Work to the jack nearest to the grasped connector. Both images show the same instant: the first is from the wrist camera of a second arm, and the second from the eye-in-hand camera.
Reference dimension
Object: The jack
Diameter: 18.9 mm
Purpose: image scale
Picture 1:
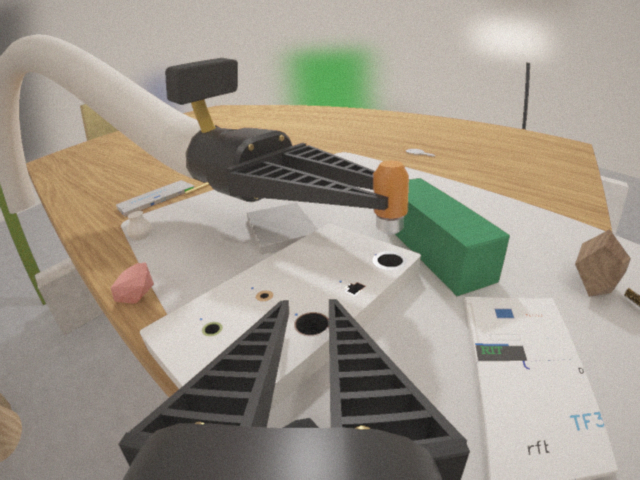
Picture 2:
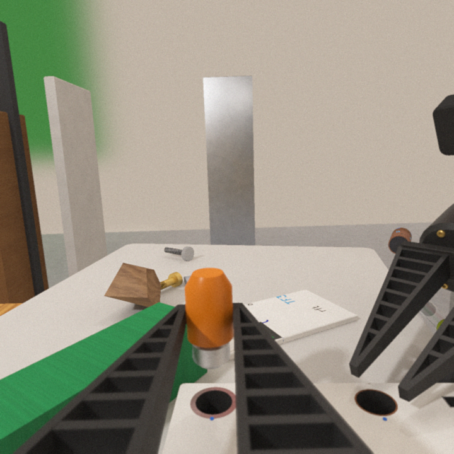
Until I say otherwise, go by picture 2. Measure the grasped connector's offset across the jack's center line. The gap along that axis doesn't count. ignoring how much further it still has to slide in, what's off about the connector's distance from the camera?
it's too close

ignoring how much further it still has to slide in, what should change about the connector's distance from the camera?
make it farther
